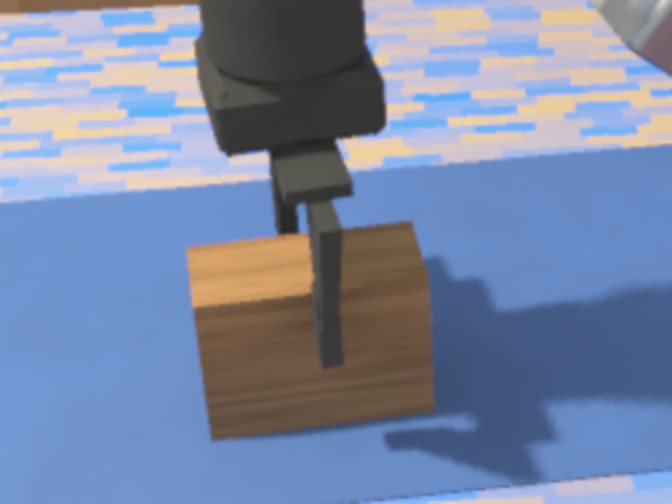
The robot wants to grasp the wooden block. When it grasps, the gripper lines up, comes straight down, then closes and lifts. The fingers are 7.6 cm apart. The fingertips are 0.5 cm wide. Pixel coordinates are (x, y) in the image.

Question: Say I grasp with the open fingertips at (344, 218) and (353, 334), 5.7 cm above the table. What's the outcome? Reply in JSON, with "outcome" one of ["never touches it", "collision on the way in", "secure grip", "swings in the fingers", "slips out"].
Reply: {"outcome": "secure grip"}
